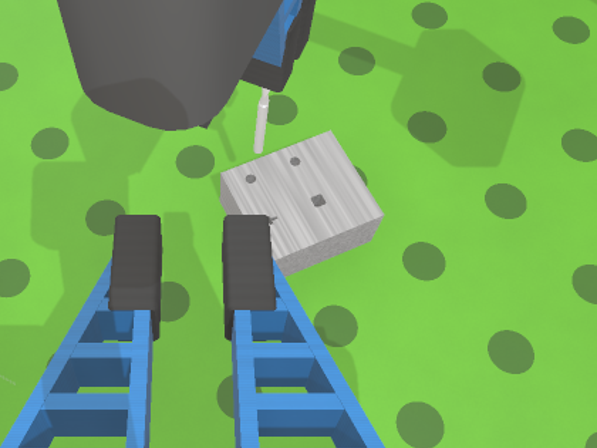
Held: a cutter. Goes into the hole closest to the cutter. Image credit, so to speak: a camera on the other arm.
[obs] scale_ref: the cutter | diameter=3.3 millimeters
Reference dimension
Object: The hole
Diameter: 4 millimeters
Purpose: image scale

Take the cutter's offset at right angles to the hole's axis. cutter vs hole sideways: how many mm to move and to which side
1.5 mm, left
